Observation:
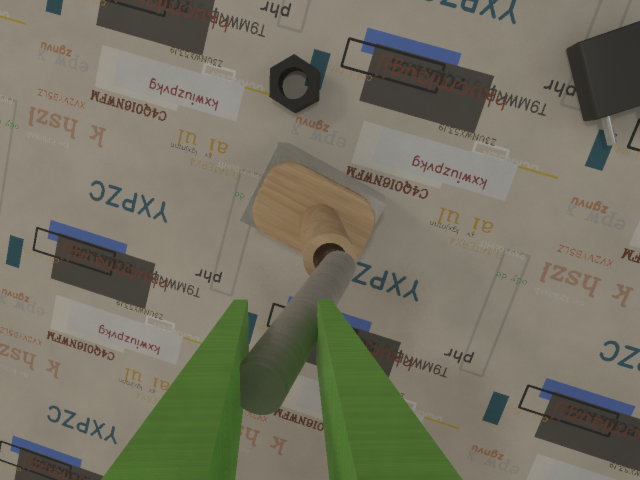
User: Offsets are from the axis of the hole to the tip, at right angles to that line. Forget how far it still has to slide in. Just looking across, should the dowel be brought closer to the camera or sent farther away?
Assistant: closer
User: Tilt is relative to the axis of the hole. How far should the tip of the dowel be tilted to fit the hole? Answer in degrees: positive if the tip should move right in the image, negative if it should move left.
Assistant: -17.6°
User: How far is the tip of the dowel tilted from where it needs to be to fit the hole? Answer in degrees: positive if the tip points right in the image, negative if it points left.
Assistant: +17.6°
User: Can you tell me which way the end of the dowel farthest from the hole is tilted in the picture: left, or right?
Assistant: Left
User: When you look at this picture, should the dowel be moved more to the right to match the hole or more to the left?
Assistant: left
